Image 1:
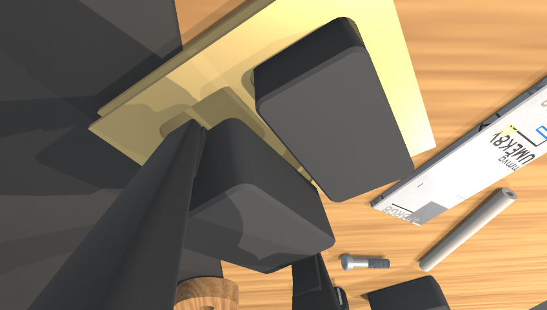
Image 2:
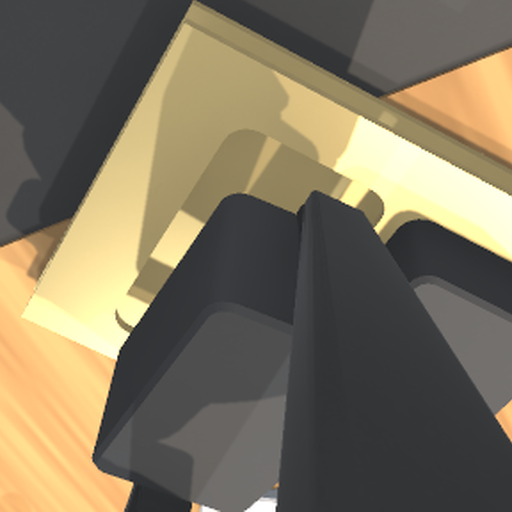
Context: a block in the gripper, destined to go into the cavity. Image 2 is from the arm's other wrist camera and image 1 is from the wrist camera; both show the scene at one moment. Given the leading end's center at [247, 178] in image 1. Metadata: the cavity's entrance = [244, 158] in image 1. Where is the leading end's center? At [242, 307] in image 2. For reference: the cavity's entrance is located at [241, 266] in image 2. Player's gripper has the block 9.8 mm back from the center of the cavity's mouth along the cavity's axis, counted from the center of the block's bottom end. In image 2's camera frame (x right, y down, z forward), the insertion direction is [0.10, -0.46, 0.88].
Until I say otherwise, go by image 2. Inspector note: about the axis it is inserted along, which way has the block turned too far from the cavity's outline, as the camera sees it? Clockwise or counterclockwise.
counterclockwise
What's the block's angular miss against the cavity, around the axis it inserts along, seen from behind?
1.6 degrees counterclockwise
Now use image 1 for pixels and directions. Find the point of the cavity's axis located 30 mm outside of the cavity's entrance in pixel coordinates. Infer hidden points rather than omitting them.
[244, 234]
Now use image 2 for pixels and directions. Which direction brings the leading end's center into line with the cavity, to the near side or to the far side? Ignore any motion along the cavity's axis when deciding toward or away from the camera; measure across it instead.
Near side
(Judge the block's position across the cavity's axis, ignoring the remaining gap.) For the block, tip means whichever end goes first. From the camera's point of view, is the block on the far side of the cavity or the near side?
The far side
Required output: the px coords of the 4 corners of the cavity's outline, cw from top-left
[236, 120], [395, 202], [246, 387], [107, 323]
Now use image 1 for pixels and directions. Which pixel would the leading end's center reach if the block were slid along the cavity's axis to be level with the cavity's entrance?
[247, 157]
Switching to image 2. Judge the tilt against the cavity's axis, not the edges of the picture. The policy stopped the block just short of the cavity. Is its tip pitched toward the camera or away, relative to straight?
Its tip is pitched toward the camera.
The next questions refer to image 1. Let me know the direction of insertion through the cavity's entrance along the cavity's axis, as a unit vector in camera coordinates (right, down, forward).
[-0.07, -0.71, 0.70]
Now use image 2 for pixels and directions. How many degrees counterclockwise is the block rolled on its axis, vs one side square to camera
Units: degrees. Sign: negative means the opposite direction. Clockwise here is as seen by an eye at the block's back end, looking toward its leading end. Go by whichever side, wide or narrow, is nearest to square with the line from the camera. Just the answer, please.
-21.8
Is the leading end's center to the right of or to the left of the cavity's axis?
Right
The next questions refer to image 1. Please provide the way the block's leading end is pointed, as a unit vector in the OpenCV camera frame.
[-0.20, -0.75, 0.63]
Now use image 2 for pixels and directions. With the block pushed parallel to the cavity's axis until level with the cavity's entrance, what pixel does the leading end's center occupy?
[247, 270]
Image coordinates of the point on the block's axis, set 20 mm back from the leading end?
[230, 412]
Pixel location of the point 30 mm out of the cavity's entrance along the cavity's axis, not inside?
[223, 395]
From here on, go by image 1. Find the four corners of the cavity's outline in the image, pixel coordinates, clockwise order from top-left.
[152, 129], [233, 80], [316, 181], [251, 209]
